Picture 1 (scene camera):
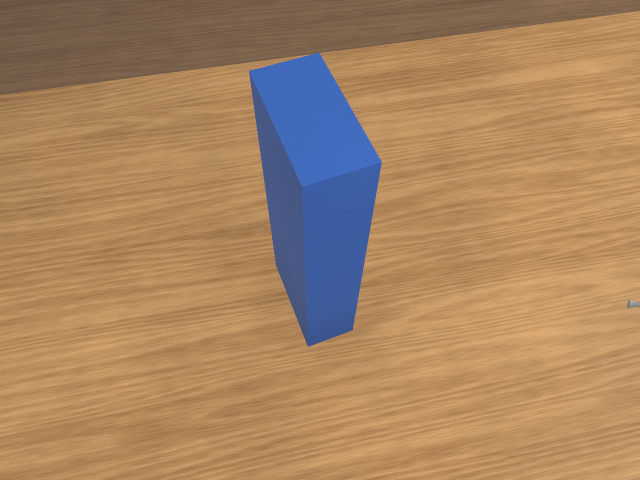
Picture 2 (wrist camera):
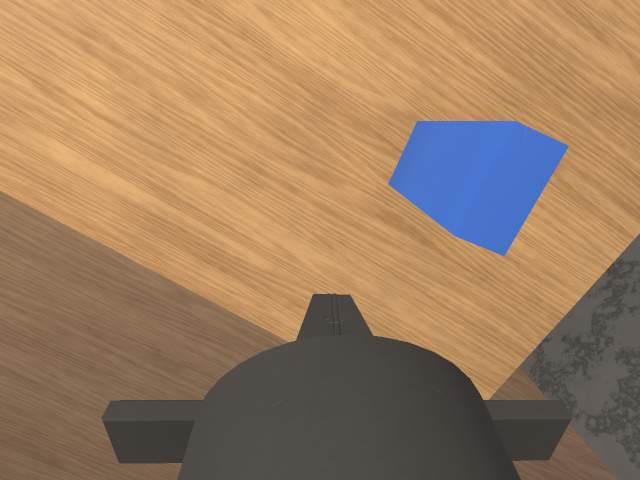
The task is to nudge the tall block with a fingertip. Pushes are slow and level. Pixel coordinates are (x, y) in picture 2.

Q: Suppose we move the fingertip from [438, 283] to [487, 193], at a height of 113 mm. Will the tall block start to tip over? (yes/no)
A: yes
